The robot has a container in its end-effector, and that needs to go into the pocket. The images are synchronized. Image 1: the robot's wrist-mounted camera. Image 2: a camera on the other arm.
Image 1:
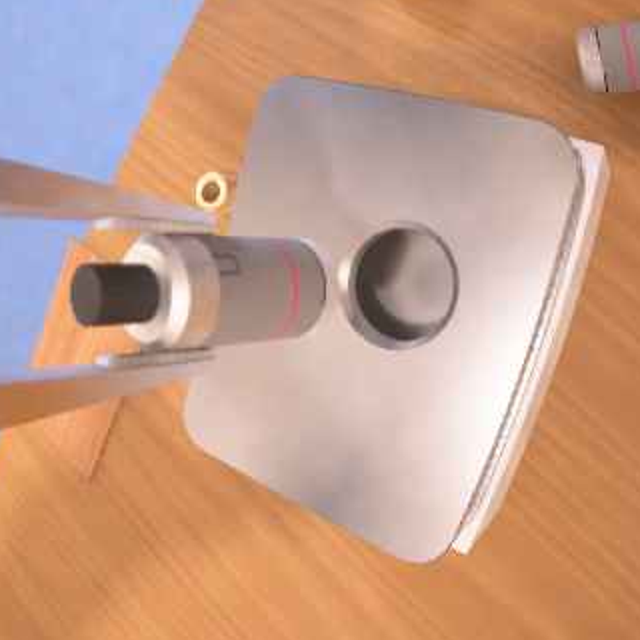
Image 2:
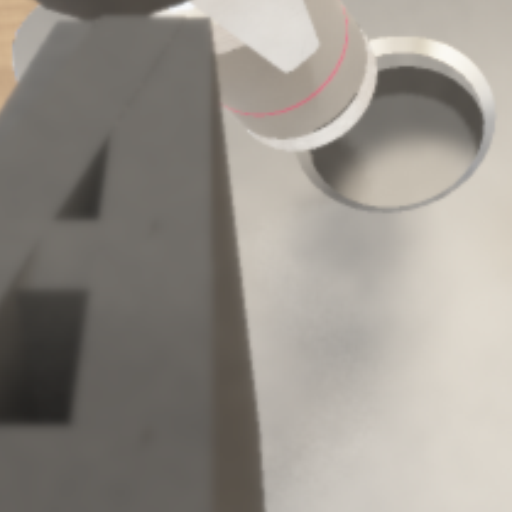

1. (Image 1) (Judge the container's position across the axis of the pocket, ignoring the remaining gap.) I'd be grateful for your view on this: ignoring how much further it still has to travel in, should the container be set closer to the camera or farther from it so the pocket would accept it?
closer

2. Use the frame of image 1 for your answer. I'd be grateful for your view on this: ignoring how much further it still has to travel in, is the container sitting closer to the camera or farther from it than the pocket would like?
farther

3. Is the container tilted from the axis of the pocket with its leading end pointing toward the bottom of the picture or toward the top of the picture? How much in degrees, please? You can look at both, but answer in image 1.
1° up

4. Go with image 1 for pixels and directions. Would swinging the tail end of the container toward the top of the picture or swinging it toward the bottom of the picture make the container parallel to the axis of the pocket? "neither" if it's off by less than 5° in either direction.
neither

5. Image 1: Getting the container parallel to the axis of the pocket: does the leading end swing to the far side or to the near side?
Far side

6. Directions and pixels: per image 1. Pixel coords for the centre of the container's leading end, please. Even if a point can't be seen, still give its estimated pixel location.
(307, 287)

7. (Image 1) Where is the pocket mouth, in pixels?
(396, 284)

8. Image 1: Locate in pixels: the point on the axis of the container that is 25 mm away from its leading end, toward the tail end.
(225, 290)

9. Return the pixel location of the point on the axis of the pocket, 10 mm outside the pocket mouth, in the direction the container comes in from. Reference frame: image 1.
(381, 284)

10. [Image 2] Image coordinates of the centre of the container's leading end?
(309, 85)

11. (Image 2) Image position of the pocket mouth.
(394, 121)

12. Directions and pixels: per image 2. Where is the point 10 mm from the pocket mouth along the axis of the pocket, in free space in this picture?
(386, 89)

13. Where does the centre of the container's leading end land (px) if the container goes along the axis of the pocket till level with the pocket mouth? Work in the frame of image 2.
(335, 166)

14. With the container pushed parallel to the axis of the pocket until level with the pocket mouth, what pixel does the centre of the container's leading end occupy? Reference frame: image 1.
(353, 287)

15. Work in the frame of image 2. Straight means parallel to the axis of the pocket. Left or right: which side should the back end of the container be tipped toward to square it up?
Right
